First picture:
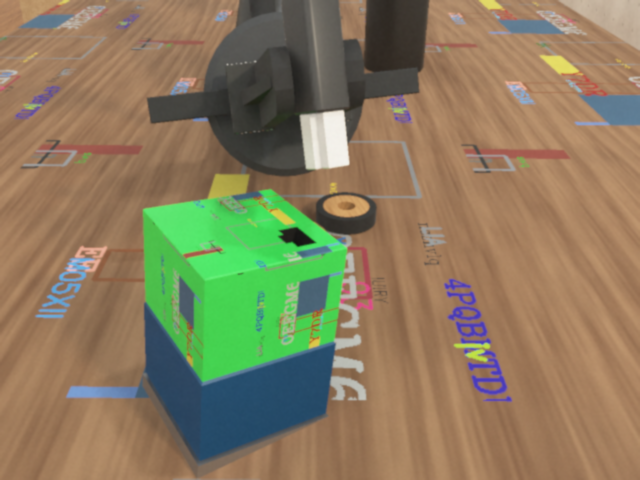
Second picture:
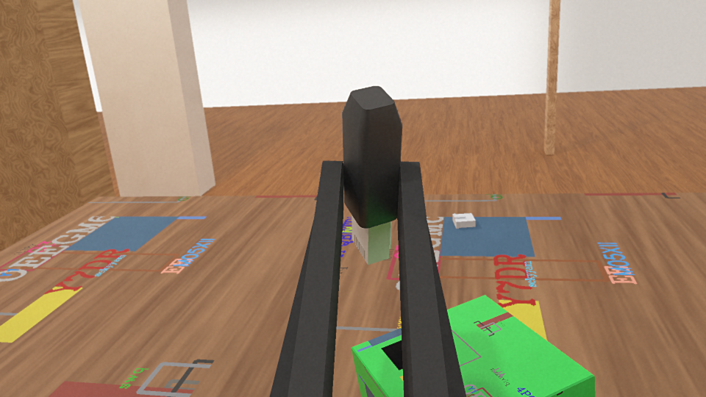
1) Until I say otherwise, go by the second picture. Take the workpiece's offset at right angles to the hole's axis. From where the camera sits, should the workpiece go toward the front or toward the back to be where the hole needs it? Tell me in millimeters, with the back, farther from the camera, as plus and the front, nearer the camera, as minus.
-12.9 mm

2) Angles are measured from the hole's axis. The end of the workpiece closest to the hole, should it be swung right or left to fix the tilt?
It should be swung right.

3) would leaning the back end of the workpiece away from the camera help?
yes

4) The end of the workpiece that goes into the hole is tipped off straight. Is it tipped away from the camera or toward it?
away

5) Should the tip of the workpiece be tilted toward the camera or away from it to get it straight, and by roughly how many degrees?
Toward the camera, 19°

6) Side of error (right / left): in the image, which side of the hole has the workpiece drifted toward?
Left
